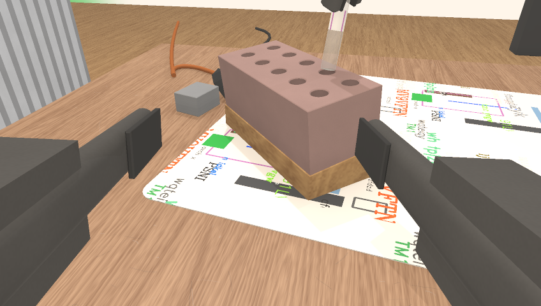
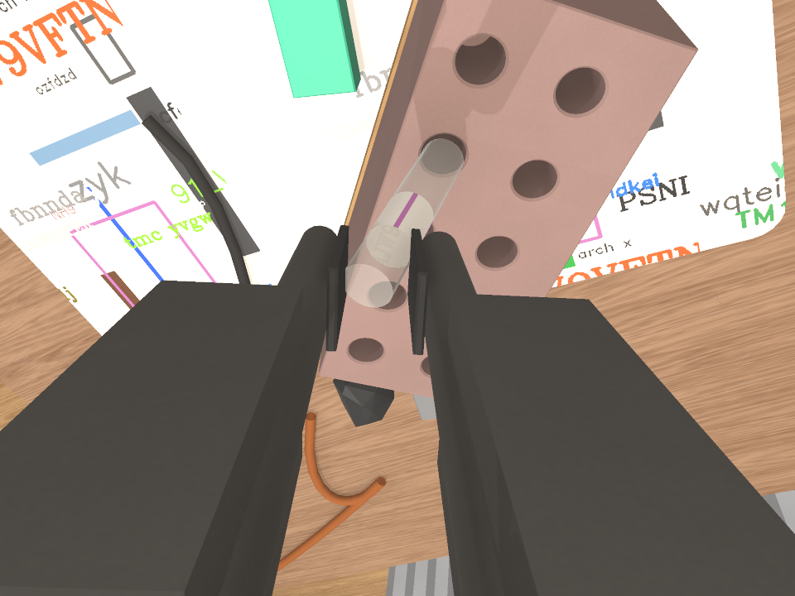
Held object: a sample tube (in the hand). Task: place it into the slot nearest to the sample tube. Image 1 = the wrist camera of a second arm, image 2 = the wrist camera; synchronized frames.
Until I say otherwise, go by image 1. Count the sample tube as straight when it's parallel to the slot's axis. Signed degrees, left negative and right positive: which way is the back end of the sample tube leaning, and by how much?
+12°

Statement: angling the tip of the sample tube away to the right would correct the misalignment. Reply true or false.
true

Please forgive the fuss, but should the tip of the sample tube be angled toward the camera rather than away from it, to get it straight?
No

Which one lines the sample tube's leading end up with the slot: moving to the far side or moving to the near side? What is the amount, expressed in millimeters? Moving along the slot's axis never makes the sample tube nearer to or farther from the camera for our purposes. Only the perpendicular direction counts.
0 mm
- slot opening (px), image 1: (327, 71)
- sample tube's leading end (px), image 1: (327, 69)
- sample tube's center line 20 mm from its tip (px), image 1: (333, 43)
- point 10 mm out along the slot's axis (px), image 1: (326, 59)
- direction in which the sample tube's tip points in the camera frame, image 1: [-0.15, 0.92, 0.35]
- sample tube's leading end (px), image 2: (444, 156)
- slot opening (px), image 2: (443, 155)
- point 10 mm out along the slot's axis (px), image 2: (445, 174)
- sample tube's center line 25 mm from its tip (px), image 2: (416, 202)
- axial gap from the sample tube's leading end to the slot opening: 2 mm
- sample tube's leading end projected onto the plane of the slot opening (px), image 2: (443, 153)
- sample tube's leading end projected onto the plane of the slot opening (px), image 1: (327, 71)
